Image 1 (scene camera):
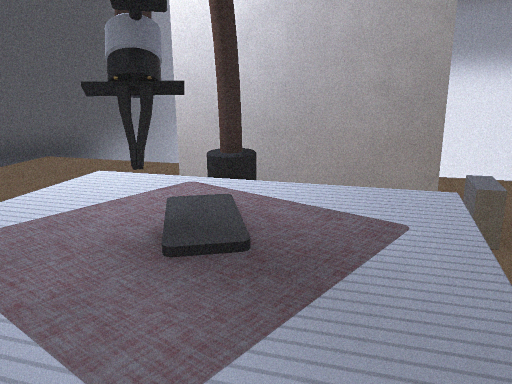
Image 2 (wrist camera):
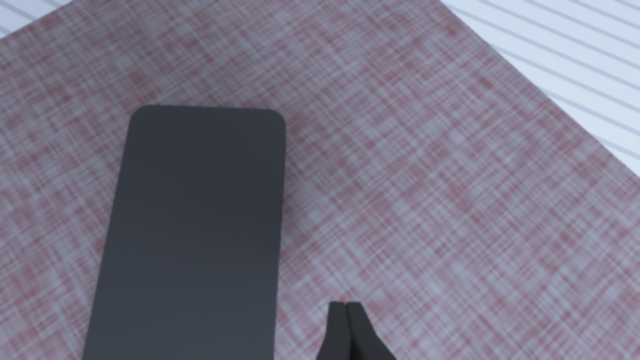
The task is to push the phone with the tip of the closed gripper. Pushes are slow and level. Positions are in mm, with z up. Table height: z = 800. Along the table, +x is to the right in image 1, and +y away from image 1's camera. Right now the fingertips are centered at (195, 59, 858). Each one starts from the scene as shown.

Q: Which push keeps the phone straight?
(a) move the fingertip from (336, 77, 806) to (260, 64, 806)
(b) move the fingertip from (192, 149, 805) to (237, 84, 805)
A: (b)

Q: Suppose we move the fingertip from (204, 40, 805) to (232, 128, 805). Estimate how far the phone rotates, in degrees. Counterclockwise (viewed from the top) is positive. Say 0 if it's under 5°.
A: -13

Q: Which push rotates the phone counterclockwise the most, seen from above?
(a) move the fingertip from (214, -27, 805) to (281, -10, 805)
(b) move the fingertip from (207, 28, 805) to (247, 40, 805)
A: (a)

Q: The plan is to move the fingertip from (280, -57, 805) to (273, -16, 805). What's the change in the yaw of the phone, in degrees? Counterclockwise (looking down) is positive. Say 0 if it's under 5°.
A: 0

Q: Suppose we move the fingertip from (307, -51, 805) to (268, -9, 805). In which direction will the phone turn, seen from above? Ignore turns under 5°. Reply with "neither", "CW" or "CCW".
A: CW

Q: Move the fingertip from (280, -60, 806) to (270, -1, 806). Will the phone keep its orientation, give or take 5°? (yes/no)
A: yes

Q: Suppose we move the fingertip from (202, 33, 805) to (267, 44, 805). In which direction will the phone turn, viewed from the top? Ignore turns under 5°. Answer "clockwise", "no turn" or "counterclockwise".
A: no turn

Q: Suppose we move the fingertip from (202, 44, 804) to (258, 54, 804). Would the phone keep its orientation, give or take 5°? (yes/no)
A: no

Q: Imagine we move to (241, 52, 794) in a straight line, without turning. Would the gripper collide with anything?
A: Yes

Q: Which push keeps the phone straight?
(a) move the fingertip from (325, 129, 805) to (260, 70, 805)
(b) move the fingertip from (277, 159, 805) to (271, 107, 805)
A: (b)

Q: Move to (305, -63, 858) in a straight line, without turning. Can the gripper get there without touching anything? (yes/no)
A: yes
